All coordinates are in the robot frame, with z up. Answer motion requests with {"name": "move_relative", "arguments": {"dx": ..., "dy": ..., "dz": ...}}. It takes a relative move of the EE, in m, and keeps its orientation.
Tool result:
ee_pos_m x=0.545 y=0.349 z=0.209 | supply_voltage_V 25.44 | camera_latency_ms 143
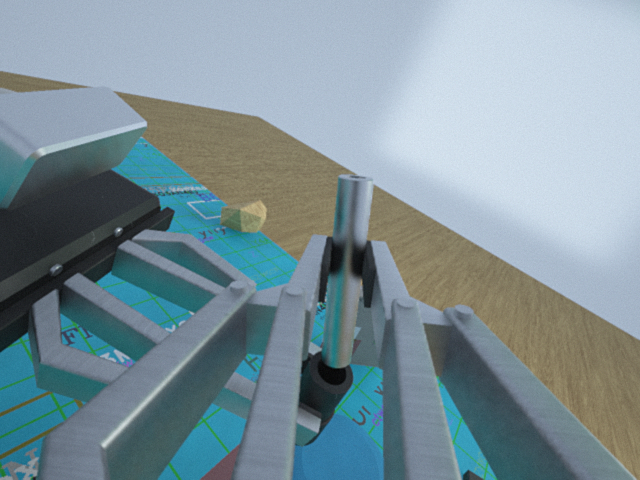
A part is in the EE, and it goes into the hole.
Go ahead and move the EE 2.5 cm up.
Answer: {"name": "move_relative", "arguments": {"dx": 0.000, "dy": 0.000, "dz": 0.025}}
